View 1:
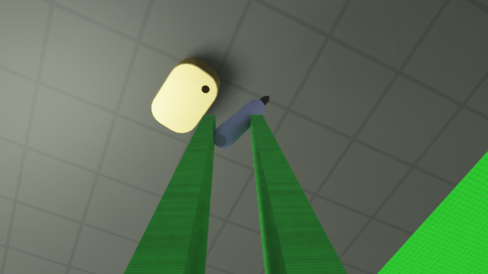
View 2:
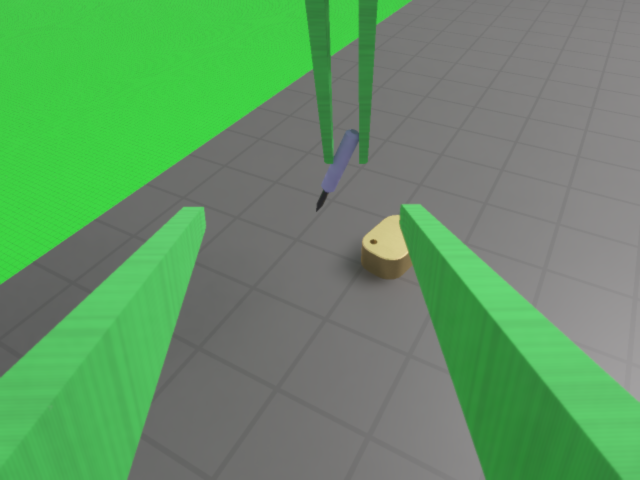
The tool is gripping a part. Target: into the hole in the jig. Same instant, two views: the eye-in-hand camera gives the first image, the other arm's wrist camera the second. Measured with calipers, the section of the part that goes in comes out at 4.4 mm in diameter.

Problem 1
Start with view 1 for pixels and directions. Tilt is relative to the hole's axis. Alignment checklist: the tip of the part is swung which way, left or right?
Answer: right
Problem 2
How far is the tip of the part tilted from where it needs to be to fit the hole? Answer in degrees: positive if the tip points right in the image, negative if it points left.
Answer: +21°
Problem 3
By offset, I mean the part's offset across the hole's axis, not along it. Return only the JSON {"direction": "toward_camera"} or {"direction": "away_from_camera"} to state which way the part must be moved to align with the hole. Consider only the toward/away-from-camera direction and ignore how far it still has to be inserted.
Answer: {"direction": "away_from_camera"}
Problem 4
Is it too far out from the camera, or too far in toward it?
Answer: Too far in toward the camera, 8.2 mm.
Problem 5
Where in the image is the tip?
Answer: (268, 96)
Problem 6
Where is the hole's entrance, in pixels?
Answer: (205, 89)
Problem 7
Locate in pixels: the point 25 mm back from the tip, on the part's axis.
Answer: (254, 109)
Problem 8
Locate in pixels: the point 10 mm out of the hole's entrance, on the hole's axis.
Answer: (203, 93)
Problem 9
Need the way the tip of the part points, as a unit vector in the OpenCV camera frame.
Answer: [0.37, -0.38, 0.85]
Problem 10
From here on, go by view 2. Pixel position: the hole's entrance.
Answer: (373, 241)
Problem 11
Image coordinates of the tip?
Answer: (316, 211)
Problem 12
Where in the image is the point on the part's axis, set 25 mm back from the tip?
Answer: (329, 183)
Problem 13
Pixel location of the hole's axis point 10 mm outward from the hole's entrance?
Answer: (374, 231)
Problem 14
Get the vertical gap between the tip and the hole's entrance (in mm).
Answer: 28.1
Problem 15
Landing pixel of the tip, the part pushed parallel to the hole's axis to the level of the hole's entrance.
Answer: (317, 243)
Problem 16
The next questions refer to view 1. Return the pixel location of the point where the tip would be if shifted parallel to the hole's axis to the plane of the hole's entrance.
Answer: (265, 83)
